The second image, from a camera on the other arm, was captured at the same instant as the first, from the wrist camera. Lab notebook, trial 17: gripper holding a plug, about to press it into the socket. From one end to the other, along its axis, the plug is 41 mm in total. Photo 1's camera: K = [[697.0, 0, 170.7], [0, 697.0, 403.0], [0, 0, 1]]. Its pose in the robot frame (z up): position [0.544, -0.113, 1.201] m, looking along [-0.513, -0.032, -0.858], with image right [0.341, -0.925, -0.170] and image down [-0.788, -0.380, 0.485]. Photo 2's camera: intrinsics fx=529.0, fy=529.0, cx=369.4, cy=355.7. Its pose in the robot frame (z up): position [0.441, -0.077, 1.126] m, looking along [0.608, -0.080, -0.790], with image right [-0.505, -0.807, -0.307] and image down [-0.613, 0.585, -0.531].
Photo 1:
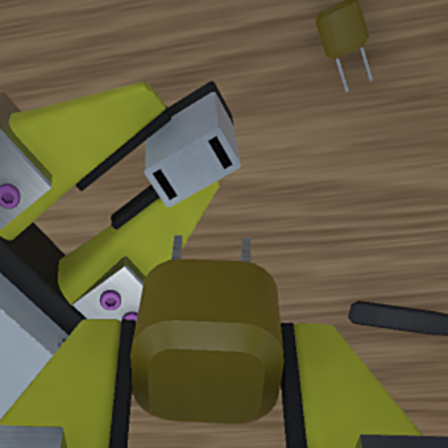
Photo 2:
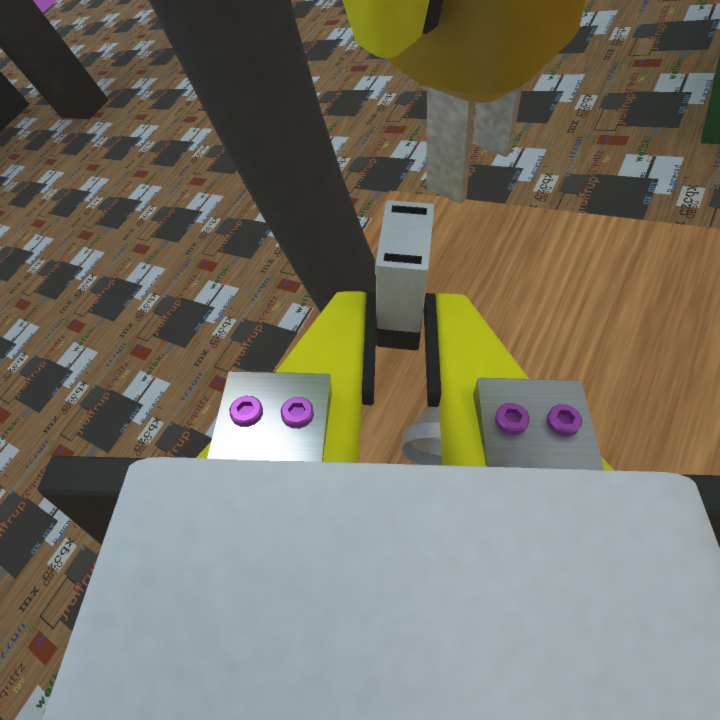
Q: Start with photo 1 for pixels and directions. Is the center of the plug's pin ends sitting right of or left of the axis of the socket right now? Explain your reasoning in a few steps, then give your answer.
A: Tip at (211, 250), socket at (192, 169)
Gap along the axis ≈ 15.8 mm
Pushed straight in, it lands at (207, 210)
Its miss has a component of 12.6 px right
Scale that way ≈ 4.93 px/mm
Offset = 12.6 / 4.93 = 2.6 mm
Final answer: right
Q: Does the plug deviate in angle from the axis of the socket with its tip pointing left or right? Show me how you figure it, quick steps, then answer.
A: Tip at (211, 250)
30 mm back along its center line: (207, 343)
If it were straight, that would be at (219, 349)
The difference has a component of 12.1 px left
At about 6.29 px/mm, that's 12.1 / 6.29 = 1.9 mm
Its rear end leans asin(1.9 / 30) = 4° that way, so its tip points right
Final answer: right
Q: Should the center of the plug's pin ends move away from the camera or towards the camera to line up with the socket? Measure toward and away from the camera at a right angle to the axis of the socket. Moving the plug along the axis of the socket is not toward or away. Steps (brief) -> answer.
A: Photo 1: tip at (211, 250), socket at (192, 169)
Photo 2: tip at (469, 171), socket at (406, 233)
Let g be the gap along the axis, d the offset away from photo 1's camera, and s the offset to the right in photo 1
s ≈ 2.6 mm
In photo 1 it looks 15.0 mm out along the axis: 0.42 g + 0.91 d - 0.02 s = 15.0
In photo 2 it looks 9.9 mm out along the axis: 0.72 g - 0.33 d + 0.61 s = 9.9
Solving: g = 15.8 mm, d = 9.3 mm
Final answer: towards
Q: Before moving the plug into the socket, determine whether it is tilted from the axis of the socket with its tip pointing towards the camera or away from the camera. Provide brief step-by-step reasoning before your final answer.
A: Tip at (211, 250)
30 mm back along its center line: (207, 343)
If it were straight, that would be at (219, 349)
The difference has a component of 6.5 px towards the camera
At about 4.89 px/mm, that's 6.5 / 4.89 = 1.3 mm
Its rear end leans asin(1.3 / 30) = 2° that way, so its tip points away from the camera
Final answer: away
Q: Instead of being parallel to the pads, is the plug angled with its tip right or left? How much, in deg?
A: right, 2°
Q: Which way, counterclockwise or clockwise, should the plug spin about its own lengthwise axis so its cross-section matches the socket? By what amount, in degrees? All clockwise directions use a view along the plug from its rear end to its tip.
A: counterclockwise, 32°
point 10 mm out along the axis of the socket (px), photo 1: (193, 192)
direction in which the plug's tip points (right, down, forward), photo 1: [0.07, -0.66, 0.75]
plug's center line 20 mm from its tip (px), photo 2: (481, 41)
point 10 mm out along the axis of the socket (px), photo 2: (408, 189)
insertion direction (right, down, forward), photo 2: [0.01, 0.55, 0.84]
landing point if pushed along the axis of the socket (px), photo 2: (456, 244)
